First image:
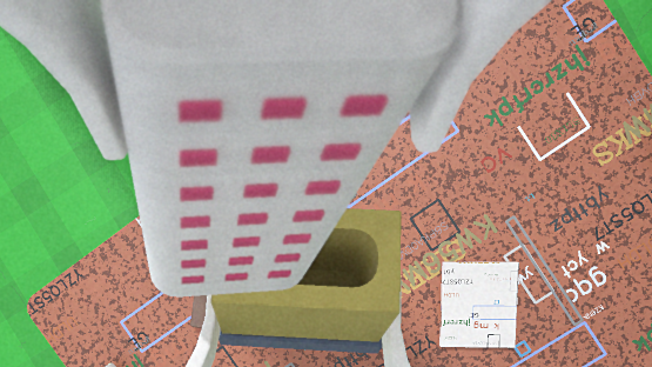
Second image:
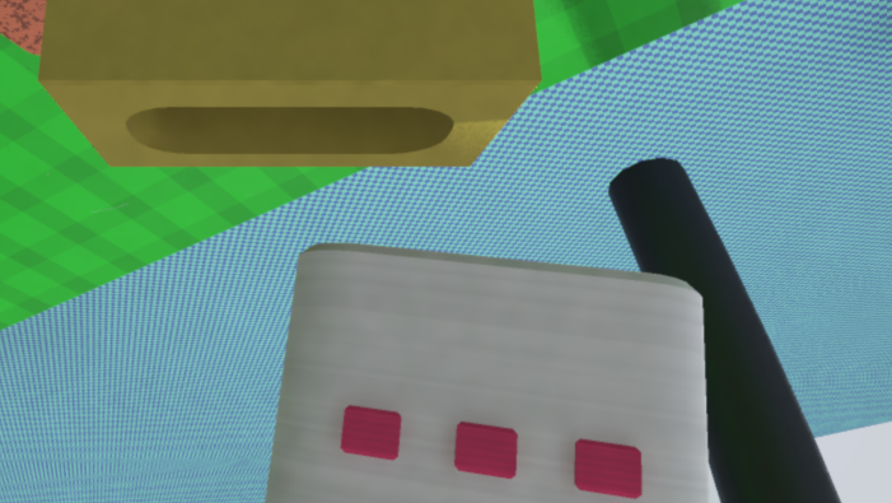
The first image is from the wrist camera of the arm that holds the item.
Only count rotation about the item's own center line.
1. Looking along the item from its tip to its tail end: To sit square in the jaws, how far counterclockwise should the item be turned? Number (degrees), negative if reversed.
5
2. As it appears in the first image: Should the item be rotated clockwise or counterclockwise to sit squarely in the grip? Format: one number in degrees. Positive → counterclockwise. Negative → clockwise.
-5
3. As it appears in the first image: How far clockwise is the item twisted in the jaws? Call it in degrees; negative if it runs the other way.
-5
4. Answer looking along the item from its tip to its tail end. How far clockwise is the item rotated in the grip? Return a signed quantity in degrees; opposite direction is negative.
5
